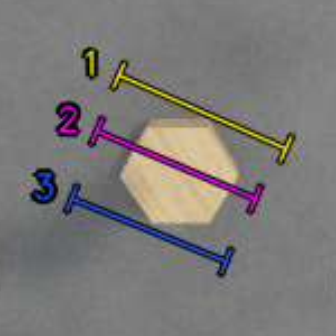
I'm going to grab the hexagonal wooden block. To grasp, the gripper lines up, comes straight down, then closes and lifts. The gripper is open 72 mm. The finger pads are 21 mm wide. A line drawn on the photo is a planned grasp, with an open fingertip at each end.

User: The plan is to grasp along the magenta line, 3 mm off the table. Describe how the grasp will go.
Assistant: It's held firmly, and lifts cleanly.
